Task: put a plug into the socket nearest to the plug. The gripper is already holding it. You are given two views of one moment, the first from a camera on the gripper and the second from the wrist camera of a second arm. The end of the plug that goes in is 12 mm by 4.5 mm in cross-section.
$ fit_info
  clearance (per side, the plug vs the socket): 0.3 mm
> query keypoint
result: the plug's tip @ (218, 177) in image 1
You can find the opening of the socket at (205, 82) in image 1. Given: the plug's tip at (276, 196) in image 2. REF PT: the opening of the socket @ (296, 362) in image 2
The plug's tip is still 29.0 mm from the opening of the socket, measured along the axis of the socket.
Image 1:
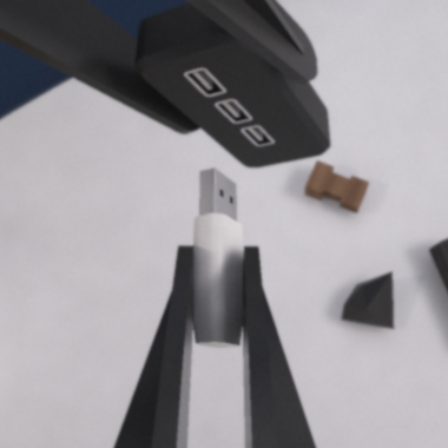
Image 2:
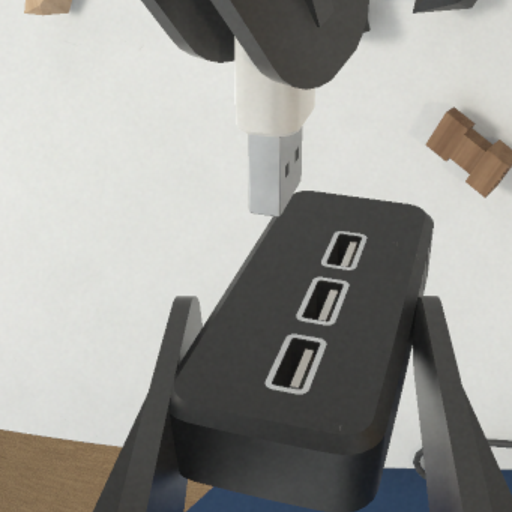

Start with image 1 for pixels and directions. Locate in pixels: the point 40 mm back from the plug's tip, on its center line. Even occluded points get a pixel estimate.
(218, 334)
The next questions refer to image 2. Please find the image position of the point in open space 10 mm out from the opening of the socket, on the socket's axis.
(297, 313)
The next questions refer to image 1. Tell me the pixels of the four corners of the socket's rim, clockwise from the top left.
(186, 74), (202, 69), (223, 91), (208, 95)
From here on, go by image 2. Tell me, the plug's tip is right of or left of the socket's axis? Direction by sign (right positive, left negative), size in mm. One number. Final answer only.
-3.4
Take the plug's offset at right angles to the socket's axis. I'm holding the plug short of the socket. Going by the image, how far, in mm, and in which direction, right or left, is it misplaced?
3.4 mm, left
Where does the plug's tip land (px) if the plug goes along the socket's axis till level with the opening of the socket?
(276, 354)
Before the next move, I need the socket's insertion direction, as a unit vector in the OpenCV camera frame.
[-0.03, 0.90, 0.44]
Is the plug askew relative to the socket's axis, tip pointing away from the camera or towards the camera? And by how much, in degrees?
0°
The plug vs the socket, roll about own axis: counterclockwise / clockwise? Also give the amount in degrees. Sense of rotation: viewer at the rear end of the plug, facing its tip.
Counterclockwise, 1°
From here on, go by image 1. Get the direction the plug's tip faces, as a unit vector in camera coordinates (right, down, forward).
[-0.01, -0.90, 0.43]
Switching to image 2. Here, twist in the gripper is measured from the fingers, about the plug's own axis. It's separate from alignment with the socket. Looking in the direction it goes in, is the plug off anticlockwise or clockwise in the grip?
anticlockwise
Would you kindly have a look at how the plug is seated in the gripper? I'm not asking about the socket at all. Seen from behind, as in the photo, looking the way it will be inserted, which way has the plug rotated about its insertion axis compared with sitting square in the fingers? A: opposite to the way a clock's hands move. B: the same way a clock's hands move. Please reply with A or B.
A
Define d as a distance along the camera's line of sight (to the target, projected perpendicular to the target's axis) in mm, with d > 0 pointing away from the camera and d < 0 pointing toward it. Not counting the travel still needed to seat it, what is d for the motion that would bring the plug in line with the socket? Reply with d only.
-2.1
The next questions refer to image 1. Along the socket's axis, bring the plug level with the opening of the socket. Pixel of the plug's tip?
(219, 81)
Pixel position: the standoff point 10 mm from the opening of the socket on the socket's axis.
(204, 113)
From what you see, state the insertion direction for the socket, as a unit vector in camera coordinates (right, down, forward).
[-0.01, -0.90, 0.43]
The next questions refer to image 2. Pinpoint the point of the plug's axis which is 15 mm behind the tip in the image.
(276, 97)
